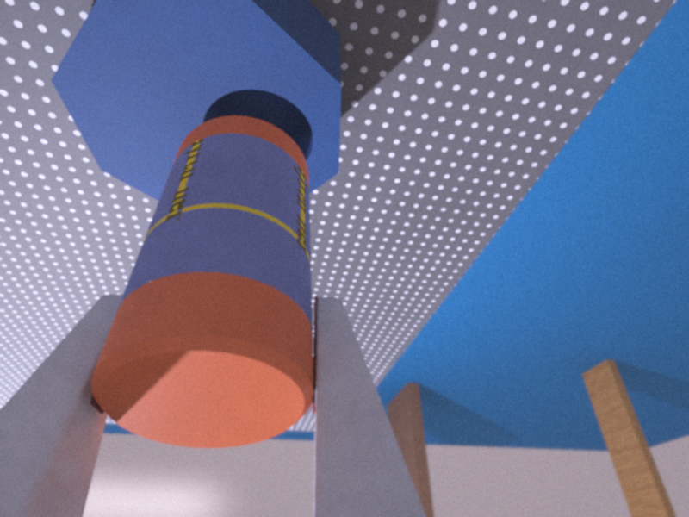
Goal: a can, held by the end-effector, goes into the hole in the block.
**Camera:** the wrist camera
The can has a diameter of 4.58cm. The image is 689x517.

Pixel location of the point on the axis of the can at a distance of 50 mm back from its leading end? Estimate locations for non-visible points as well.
[227, 274]

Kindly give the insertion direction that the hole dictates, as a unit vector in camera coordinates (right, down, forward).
[-0.02, -0.81, 0.59]

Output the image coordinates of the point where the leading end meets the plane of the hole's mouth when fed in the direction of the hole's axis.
[254, 110]

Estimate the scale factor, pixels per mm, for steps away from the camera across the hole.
1.8

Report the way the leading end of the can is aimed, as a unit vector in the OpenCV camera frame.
[-0.07, -0.70, 0.72]

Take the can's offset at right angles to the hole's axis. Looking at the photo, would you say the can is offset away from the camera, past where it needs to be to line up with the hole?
No

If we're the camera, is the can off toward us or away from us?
toward us

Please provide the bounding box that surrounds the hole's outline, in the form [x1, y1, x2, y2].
[202, 89, 313, 178]

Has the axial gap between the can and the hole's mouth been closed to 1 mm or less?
no

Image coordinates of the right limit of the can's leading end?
[301, 184]

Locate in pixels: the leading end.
[244, 173]

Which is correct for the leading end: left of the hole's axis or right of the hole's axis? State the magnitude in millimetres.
left, 3.3 mm

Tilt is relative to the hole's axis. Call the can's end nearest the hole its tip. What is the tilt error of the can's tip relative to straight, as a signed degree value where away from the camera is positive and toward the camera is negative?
+10°

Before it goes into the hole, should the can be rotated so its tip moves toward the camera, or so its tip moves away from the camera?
It should be rotated so its tip moves toward the camera.

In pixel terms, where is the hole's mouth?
[258, 138]
